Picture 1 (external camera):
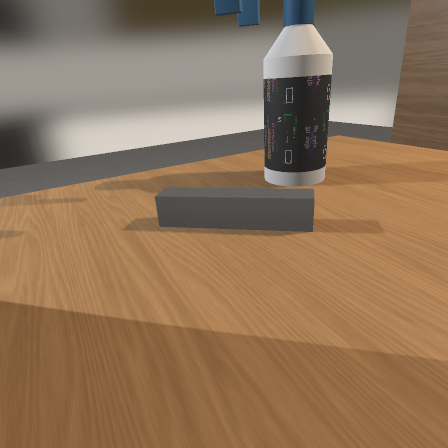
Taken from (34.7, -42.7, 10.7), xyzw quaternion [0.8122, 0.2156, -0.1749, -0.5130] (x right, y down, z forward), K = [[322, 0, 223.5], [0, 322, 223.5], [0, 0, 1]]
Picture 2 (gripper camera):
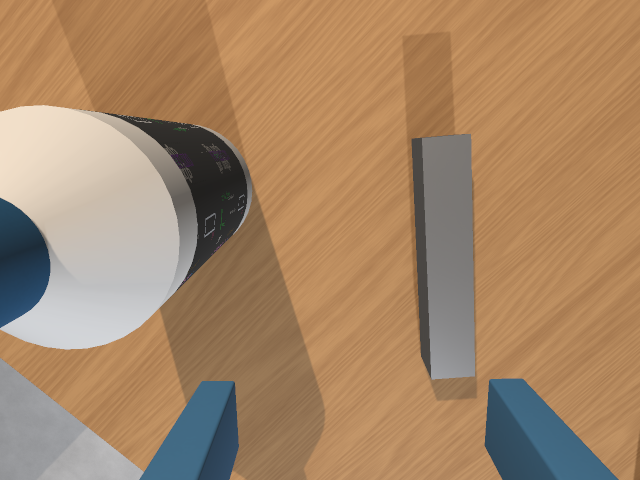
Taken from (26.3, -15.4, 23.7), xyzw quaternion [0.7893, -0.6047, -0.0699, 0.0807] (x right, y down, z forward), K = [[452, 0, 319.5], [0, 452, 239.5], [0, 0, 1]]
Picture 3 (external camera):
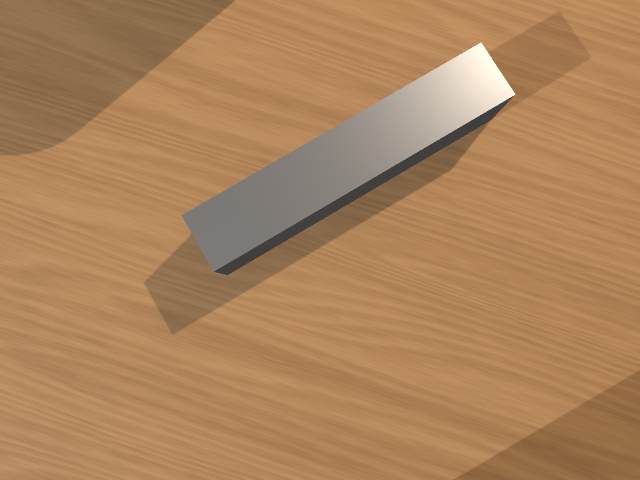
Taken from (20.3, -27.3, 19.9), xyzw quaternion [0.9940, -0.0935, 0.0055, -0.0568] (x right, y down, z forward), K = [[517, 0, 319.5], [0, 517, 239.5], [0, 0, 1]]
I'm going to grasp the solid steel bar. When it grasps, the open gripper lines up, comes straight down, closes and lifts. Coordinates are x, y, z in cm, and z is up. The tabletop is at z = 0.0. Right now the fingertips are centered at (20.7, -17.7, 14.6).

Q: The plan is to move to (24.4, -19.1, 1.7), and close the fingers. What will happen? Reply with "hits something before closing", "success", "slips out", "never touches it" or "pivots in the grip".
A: hits something before closing

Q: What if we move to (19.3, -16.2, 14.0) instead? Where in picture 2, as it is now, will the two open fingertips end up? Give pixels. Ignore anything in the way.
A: (169, 439) and (400, 437)

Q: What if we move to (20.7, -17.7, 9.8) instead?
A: (265, 329) and (435, 327)

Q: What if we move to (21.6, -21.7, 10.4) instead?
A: (391, 342) and (571, 341)

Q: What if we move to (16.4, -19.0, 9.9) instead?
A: (272, 453) and (434, 452)
